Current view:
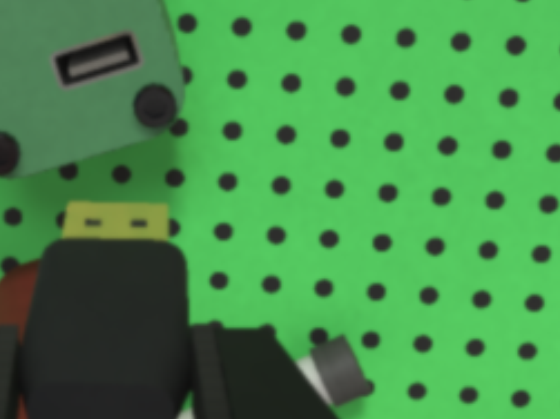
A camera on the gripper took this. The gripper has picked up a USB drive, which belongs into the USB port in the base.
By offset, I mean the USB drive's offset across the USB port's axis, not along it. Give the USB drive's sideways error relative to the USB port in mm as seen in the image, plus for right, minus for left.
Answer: +3.9 mm
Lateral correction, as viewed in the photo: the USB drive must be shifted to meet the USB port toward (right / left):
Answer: Left
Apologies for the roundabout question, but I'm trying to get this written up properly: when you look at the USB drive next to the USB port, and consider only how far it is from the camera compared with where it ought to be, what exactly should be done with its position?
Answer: Move it closer to the camera
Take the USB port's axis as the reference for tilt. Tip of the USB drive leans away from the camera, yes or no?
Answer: No
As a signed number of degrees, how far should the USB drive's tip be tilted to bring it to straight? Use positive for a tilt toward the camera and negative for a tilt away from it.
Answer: -2°
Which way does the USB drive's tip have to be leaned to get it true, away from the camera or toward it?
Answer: Away
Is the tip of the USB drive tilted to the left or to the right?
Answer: The tip is tilted to the right.
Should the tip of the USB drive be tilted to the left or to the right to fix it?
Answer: The tip should be tilted to the left.
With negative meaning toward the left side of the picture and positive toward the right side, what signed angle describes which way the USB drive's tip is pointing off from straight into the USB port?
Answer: +2°
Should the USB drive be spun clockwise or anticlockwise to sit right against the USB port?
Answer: anticlockwise
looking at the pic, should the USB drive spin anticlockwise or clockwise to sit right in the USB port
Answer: anticlockwise
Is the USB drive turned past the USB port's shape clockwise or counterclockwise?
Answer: clockwise
